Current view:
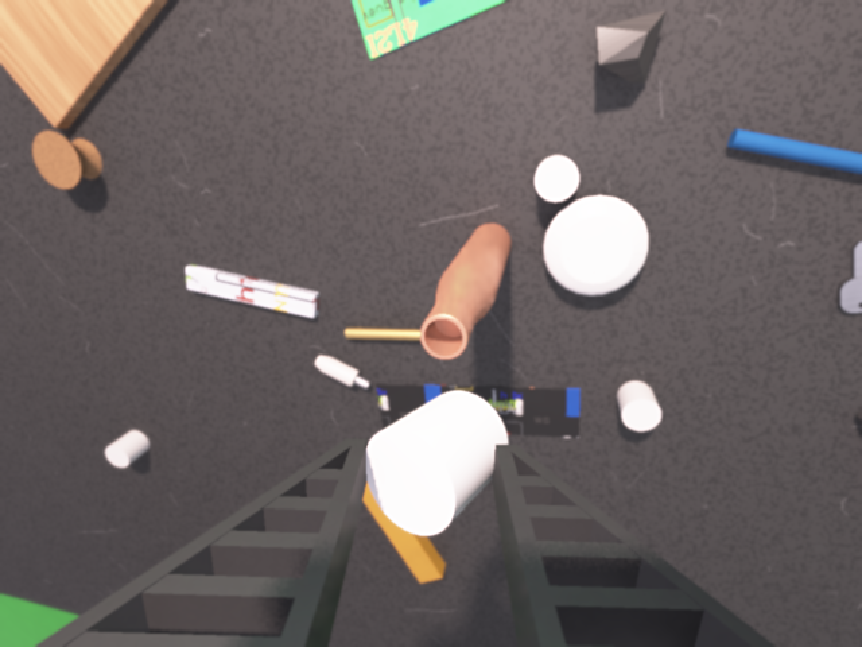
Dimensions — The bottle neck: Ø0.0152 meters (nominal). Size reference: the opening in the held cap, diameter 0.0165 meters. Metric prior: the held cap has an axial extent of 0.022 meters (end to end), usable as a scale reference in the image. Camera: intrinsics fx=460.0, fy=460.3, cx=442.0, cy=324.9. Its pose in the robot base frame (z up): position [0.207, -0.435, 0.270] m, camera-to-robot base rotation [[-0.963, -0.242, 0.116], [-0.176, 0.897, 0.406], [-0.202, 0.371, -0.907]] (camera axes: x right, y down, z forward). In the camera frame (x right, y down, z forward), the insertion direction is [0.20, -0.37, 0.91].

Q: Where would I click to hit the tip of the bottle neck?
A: (443, 337)

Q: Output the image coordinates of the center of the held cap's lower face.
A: (466, 435)

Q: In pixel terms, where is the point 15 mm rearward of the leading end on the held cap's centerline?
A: (428, 465)

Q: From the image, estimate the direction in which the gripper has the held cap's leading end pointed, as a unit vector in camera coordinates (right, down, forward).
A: [0.55, -0.21, 0.81]

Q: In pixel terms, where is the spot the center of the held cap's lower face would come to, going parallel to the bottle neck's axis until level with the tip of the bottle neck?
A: (487, 353)

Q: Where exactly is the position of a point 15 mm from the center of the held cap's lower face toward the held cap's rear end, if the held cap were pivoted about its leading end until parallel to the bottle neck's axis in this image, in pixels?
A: (454, 480)

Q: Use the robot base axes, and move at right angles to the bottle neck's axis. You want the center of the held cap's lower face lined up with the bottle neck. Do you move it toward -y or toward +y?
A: -y

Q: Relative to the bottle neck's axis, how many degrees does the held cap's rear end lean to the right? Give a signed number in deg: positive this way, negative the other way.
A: -22.7

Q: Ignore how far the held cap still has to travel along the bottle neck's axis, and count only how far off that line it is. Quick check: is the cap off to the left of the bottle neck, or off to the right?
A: It's off to the right.

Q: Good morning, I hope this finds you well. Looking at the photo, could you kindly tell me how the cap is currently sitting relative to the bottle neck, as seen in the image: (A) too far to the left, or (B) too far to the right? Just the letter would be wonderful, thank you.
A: B

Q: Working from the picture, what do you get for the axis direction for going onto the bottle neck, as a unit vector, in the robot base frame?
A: [0.00, 0.00, -1.00]

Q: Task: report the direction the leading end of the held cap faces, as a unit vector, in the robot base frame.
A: [-0.38, 0.05, -0.92]

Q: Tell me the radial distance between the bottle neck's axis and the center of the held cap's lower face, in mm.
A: 14.8
